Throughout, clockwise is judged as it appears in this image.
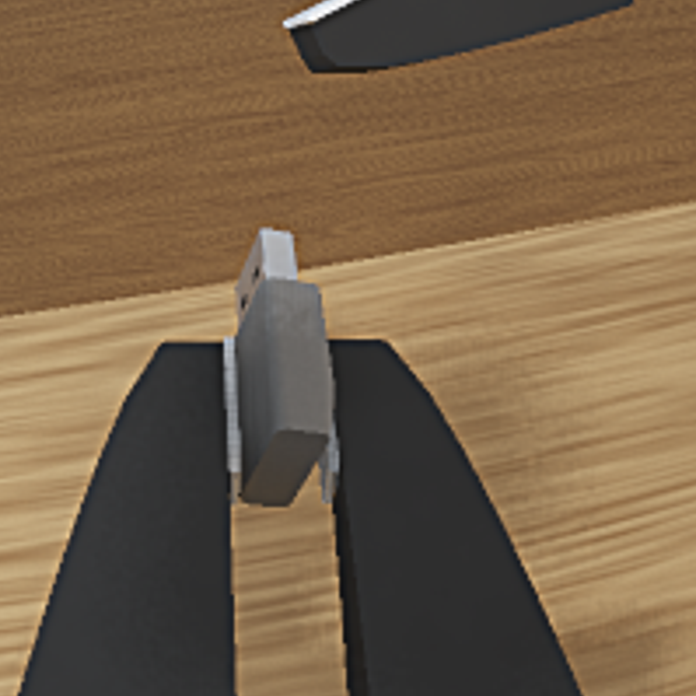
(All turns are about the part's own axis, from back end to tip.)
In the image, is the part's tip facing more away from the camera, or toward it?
Away
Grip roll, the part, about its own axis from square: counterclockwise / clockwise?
Clockwise
